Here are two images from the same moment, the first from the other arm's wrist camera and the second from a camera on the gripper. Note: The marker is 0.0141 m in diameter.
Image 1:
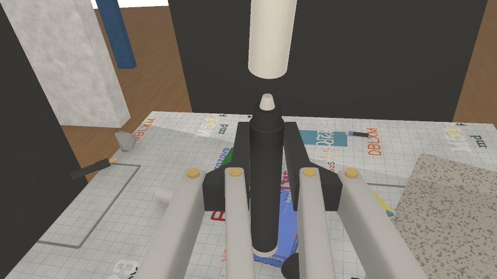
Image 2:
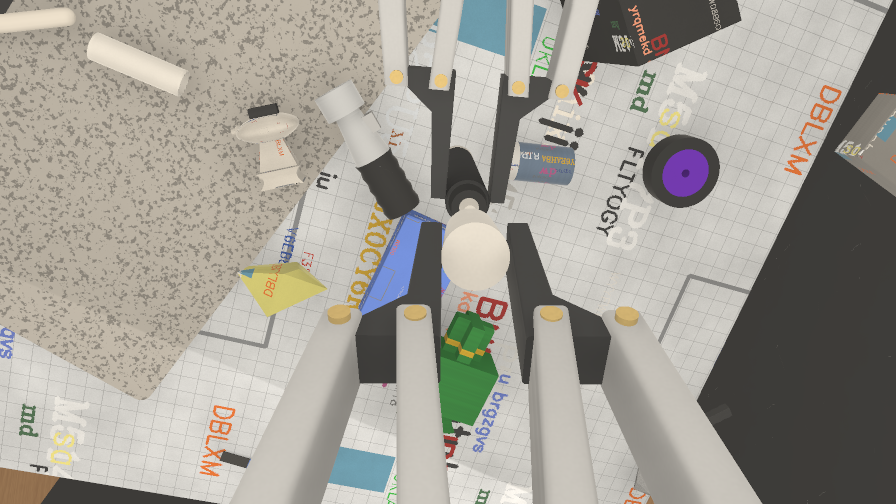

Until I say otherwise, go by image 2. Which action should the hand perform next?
Swing the held pen cap's rear end 2.4 deg right and 9.7 deg down in the image, pivoting on its leading end. Move the held pen cap 5.0 mm up in the image. Then push it straight on.
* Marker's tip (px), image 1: (267, 95)
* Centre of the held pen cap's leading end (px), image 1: (267, 67)
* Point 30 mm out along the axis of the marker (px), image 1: (268, 28)
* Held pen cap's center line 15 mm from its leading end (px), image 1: (270, 36)
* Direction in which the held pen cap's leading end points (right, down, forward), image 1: [-0.04, 0.70, 0.71]
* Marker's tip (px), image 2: (470, 211)
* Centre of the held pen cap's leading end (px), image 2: (470, 233)
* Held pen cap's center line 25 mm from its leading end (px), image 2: (472, 242)
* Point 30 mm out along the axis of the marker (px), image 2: (476, 235)
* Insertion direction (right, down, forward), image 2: [-0.03, -0.30, 0.95]
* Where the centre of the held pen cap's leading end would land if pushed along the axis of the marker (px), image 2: (468, 225)
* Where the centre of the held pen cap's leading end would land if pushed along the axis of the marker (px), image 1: (267, 90)

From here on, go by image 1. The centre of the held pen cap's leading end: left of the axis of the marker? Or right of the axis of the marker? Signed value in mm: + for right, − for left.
-0.2

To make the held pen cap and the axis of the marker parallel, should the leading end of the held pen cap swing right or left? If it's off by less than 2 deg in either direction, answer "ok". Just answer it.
Right
